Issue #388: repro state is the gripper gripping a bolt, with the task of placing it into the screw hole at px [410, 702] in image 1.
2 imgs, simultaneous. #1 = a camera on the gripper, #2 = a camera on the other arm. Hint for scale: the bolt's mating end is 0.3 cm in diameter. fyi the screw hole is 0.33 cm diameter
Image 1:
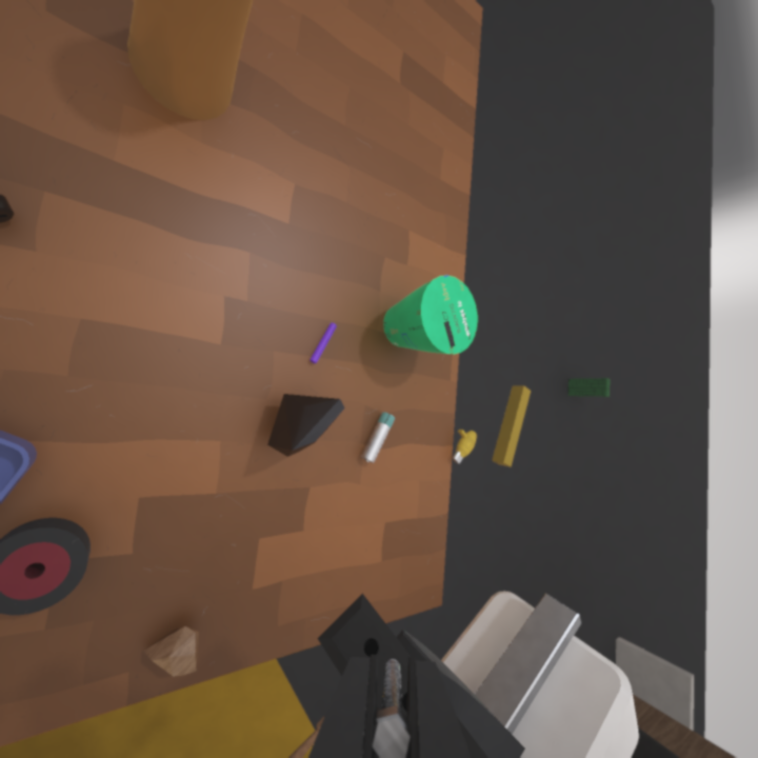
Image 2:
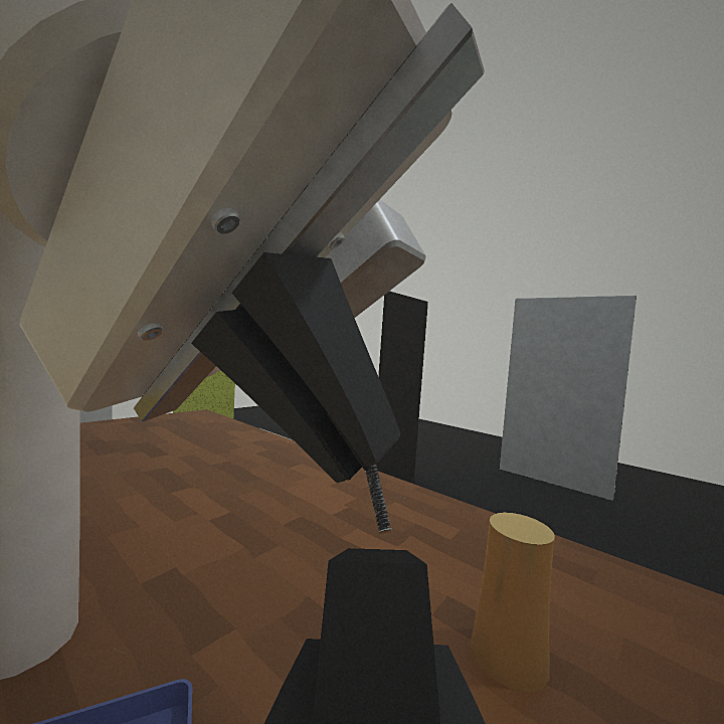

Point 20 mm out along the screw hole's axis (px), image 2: (383, 471)
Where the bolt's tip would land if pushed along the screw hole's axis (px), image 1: (390, 670)
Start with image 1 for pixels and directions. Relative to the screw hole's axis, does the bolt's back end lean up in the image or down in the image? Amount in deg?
Down, 17 deg
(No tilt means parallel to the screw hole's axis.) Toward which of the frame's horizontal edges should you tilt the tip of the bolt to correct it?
Toward the bottom edge
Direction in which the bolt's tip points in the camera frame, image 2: [0.20, 0.79, -0.58]
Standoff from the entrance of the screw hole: 10 mm
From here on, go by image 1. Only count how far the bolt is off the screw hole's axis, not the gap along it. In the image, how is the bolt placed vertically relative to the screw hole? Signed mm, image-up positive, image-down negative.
+5 mm
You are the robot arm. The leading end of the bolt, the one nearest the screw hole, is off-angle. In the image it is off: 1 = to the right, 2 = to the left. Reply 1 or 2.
1
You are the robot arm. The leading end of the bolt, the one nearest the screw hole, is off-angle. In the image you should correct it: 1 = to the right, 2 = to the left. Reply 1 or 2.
2
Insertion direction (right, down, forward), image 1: [-0.02, 0.65, 0.76]
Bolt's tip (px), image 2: (385, 531)
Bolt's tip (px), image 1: (392, 668)
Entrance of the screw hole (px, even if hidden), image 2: (383, 577)
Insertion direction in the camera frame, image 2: [-0.04, 0.69, -0.72]
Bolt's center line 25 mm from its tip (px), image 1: (391, 733)
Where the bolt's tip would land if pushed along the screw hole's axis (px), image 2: (385, 587)
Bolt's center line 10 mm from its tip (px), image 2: (374, 483)
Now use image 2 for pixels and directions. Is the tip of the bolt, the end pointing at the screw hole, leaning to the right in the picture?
Yes
